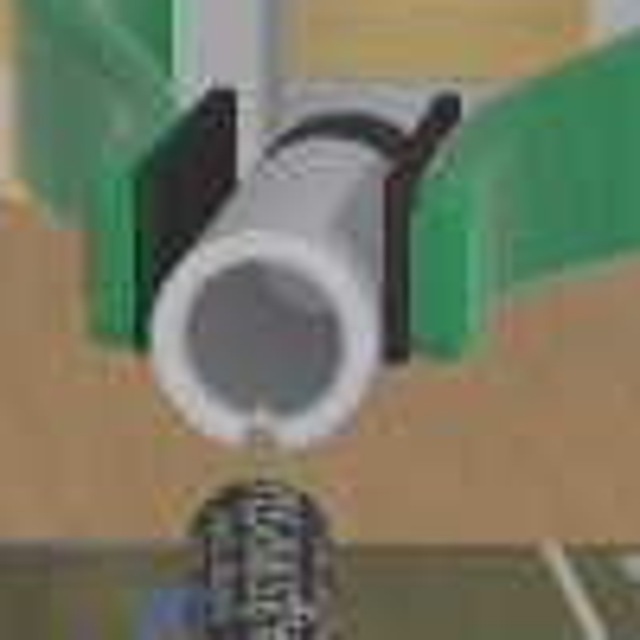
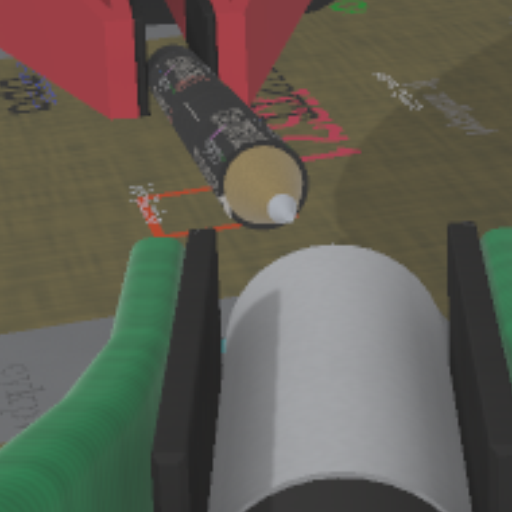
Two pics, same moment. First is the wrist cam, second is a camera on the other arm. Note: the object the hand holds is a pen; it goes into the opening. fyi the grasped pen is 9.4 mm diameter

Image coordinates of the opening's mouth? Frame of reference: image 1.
(260, 344)
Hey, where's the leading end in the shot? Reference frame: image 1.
(260, 412)
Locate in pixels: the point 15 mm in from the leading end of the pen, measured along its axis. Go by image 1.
(260, 511)
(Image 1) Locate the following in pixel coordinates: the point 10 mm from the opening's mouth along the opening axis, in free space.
(239, 377)
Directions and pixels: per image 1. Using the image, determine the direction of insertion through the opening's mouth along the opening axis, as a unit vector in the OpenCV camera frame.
[0.16, -0.32, 0.93]
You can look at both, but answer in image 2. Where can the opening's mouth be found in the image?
(335, 343)
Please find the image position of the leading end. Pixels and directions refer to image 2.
(289, 217)
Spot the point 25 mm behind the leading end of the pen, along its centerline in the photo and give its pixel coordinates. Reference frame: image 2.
(256, 176)
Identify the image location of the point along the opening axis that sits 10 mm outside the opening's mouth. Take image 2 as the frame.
(333, 293)
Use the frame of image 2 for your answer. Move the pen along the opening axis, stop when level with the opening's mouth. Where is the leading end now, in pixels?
(285, 328)
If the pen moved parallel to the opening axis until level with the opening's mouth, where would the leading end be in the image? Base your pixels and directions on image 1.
(311, 328)
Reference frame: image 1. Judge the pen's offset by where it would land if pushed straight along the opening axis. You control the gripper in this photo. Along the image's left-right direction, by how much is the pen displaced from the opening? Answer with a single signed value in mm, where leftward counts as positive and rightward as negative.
-3.9 mm
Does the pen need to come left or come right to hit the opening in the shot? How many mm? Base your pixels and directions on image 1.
Left, 3.9 mm
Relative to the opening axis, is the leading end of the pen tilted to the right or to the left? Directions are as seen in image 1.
left
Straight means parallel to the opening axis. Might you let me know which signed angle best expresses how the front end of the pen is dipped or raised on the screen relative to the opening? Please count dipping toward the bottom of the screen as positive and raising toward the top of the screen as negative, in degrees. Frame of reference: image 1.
-11°
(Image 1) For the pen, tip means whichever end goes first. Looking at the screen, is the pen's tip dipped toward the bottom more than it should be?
No
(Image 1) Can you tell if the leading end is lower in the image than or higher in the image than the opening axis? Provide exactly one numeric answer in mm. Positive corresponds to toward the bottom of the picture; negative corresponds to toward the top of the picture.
-1.4
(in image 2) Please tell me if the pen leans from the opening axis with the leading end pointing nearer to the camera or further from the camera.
nearer
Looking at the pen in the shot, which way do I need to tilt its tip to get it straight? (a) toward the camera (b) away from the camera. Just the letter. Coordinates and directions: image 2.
b
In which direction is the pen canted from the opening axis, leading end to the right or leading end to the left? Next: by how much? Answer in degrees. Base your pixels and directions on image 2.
9° right
